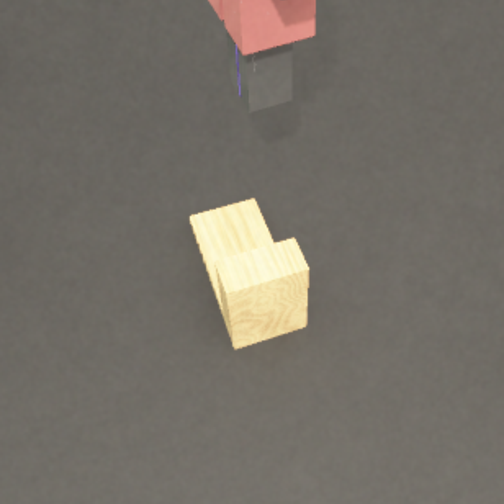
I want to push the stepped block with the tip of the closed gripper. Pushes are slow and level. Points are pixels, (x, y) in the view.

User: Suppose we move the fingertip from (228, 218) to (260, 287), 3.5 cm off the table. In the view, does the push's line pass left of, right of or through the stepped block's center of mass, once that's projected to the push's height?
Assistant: Through it

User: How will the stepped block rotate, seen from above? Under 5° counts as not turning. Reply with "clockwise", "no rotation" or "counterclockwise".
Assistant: no rotation
